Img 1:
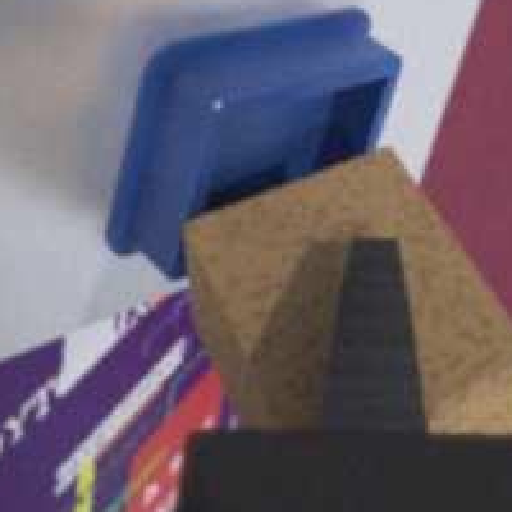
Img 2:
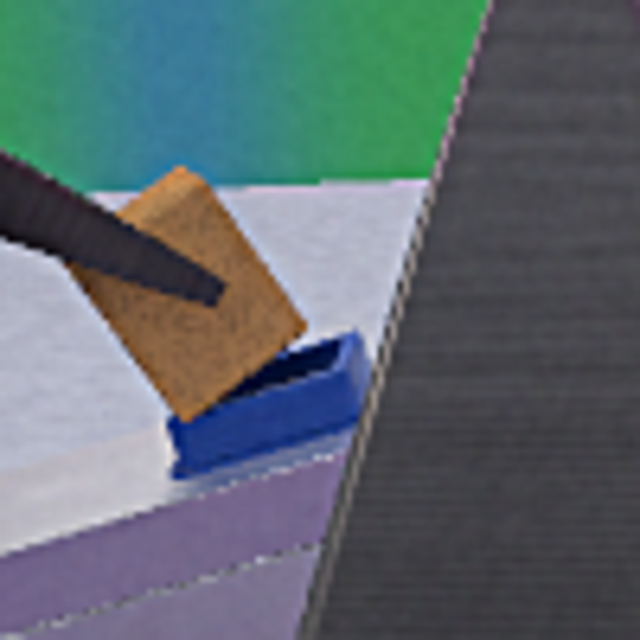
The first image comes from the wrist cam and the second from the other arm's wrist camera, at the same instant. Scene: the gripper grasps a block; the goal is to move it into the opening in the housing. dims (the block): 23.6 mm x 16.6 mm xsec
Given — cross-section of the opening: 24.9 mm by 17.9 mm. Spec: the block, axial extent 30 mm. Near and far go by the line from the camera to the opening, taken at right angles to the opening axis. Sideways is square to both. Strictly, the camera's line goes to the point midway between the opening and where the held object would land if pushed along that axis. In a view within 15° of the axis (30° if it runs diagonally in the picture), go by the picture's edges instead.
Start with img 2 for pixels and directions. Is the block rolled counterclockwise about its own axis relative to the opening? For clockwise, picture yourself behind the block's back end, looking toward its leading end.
Yes
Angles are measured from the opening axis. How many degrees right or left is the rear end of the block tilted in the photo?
16° left.
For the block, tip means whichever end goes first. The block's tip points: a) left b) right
b
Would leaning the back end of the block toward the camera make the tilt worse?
Yes
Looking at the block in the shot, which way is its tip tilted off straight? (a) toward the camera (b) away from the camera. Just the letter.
b
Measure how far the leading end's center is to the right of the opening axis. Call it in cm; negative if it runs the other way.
-0.4
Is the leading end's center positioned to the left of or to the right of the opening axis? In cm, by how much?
0.4 cm left
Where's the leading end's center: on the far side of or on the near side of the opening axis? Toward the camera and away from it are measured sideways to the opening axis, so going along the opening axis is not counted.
Near side
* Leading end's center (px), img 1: [287, 227]
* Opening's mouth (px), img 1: [293, 164]
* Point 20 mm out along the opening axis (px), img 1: [424, 272]
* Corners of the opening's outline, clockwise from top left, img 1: [226, 119], [389, 76], [349, 202], [188, 263]
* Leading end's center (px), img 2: [237, 367]
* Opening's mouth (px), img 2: [264, 374]
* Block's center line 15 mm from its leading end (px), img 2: [182, 291]
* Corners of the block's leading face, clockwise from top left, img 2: [170, 400], [282, 315], [306, 333], [189, 422]
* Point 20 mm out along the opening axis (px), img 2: [224, 256]
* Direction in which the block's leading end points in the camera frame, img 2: [0.52, 0.81, 0.26]
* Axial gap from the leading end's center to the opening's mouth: 0.4 cm
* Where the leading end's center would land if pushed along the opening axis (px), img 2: [245, 388]
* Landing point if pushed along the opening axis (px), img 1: [266, 209]
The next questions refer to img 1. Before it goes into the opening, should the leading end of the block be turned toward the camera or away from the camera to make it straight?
toward
